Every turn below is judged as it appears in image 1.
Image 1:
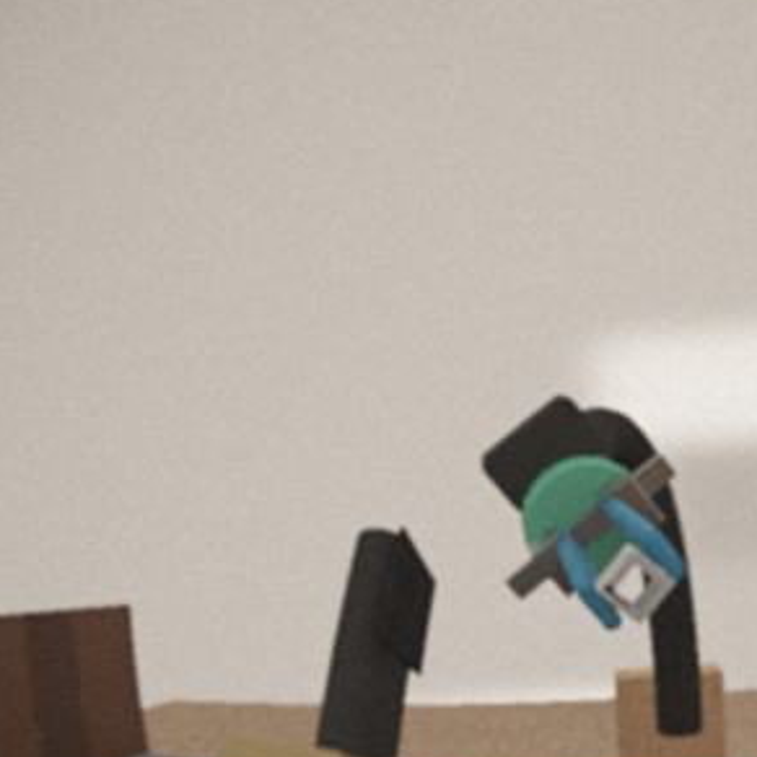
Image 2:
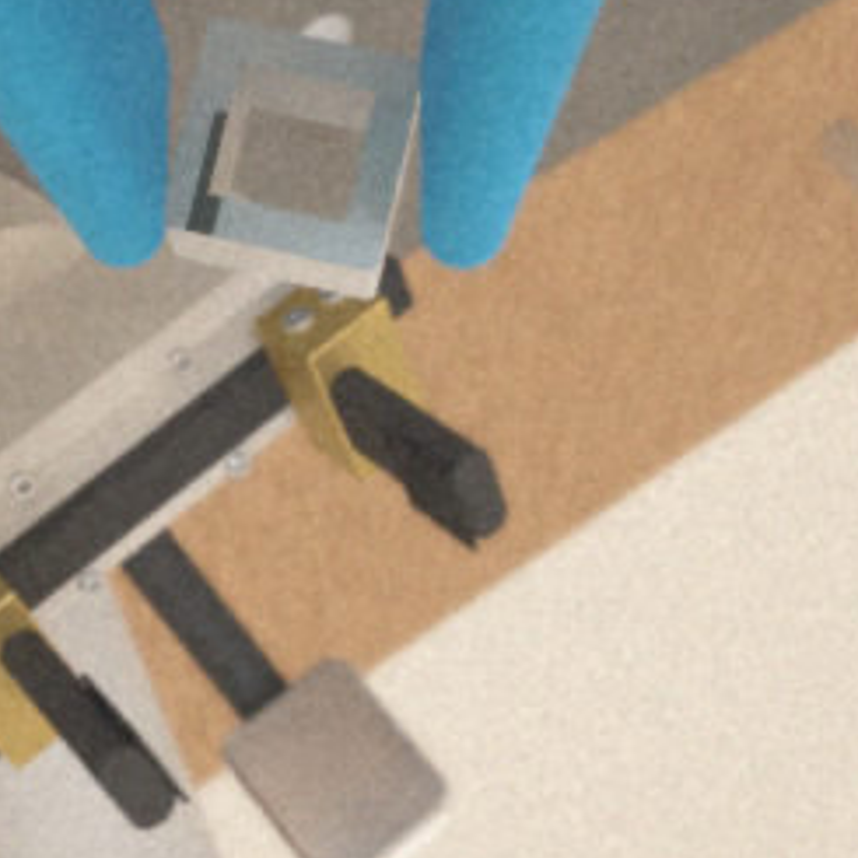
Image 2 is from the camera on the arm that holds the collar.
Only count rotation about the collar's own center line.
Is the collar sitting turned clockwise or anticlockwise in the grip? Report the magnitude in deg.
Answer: Anticlockwise, 13 degrees

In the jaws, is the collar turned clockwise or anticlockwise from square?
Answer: Anticlockwise
